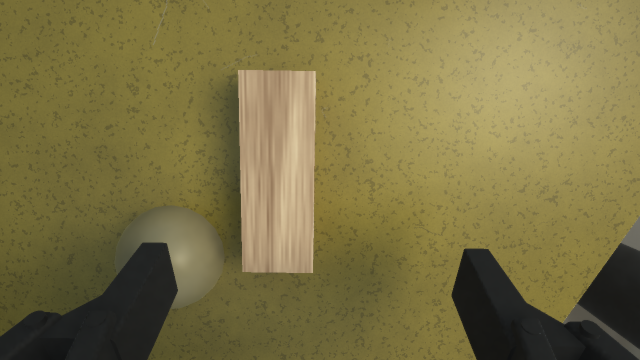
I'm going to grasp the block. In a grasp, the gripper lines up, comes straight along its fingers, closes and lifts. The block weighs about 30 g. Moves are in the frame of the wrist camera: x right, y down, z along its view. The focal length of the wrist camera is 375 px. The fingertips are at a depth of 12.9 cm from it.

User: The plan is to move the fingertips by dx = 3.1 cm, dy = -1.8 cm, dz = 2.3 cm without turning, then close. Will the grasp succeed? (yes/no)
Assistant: no

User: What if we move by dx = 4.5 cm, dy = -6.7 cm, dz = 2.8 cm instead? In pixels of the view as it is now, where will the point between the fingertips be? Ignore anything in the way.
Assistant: (422, 94)

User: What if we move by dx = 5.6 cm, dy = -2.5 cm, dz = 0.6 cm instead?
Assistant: (470, 197)

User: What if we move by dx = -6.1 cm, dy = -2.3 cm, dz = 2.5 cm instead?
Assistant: (168, 200)

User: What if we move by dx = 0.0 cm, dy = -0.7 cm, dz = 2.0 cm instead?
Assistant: (316, 240)
